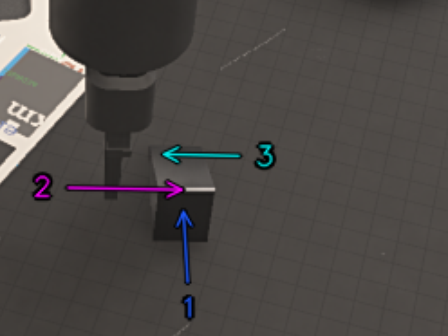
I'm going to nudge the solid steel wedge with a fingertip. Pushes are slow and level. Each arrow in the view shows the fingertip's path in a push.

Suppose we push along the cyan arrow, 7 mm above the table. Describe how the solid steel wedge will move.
It slides, and turns counterclockwise by about 35° (seen from above).
